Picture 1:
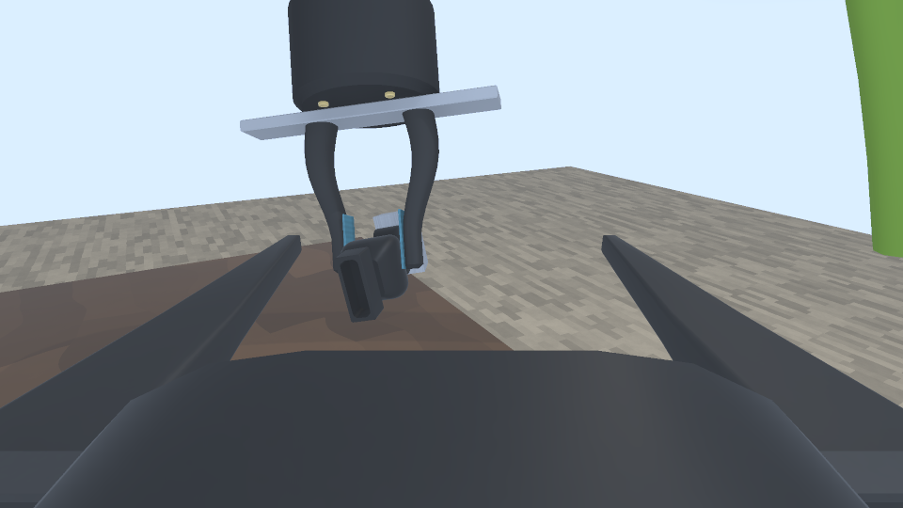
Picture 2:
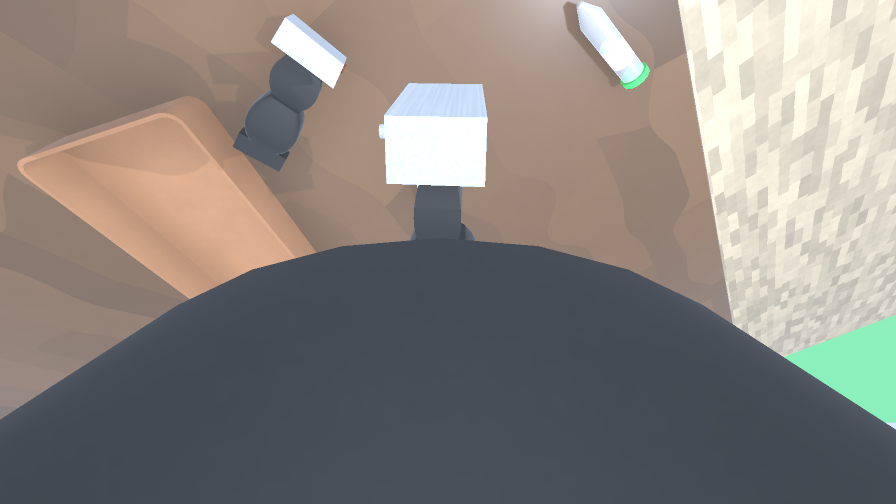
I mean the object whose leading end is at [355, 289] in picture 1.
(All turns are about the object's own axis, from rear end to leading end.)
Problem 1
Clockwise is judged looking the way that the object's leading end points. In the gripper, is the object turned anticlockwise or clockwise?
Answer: clockwise
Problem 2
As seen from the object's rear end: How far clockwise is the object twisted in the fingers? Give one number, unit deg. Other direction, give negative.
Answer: 4
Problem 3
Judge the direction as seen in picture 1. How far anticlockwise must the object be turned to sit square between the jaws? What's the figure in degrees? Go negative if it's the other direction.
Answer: -4
